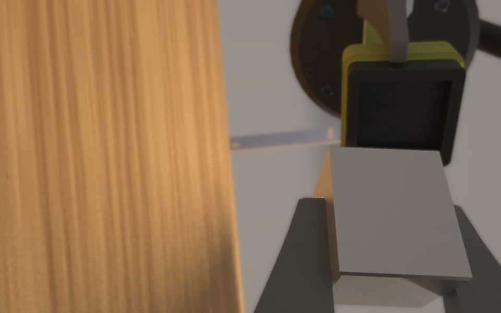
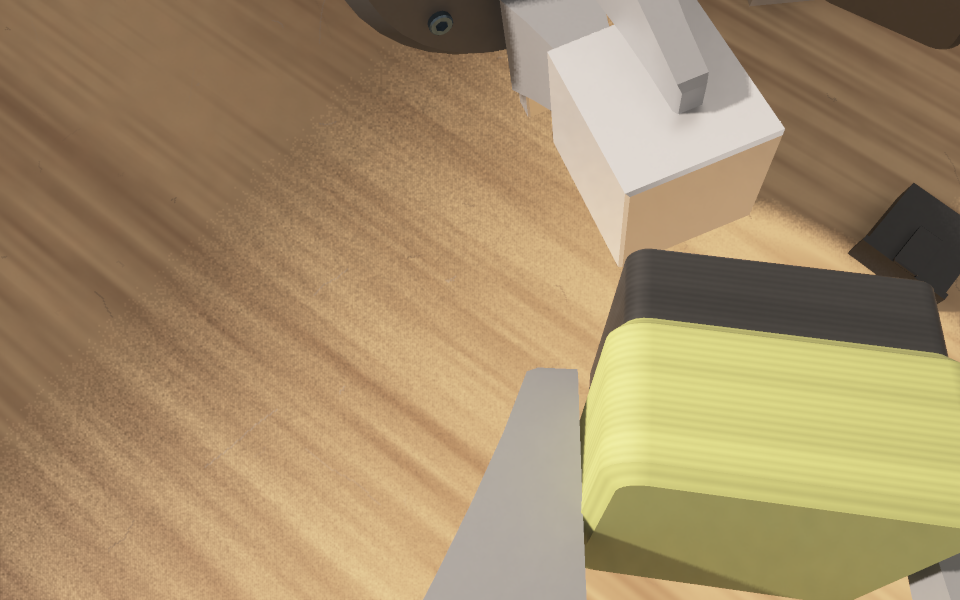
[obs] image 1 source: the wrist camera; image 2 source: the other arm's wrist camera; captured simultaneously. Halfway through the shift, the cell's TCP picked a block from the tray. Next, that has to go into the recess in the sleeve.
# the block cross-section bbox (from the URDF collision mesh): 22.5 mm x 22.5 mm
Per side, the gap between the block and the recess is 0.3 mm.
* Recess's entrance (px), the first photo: (400, 120)
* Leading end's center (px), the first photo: (368, 174)
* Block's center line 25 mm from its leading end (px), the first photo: (384, 286)
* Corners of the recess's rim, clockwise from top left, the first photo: (359, 81), (452, 80), (439, 158), (356, 156)
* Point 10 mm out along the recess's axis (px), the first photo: (405, 136)
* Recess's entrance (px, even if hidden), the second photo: (737, 336)
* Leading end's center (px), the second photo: (695, 206)
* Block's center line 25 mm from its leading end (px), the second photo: (619, 78)
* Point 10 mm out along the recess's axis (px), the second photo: (733, 264)
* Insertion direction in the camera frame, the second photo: [-0.13, 0.84, -0.53]
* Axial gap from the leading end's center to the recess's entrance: 26.7 mm
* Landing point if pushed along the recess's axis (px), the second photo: (698, 373)
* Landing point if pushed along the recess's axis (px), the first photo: (364, 126)

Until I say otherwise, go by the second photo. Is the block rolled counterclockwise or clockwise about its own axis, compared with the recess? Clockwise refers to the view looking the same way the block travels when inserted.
Clockwise

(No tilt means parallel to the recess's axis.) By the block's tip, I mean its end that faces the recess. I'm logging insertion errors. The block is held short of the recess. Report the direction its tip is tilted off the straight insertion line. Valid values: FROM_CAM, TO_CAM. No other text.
FROM_CAM

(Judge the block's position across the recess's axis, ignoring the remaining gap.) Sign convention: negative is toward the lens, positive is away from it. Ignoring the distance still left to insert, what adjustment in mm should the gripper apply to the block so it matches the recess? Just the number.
-8.9

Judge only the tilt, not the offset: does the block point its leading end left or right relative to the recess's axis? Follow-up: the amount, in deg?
Right, 25 deg

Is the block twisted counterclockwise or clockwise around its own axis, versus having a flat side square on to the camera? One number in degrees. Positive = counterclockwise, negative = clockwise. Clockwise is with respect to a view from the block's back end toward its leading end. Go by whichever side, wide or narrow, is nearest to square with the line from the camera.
+20

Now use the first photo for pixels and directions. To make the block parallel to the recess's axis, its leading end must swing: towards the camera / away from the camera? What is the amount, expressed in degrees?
Away, 29 deg

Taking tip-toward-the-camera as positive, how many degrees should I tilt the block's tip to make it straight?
-29 degrees
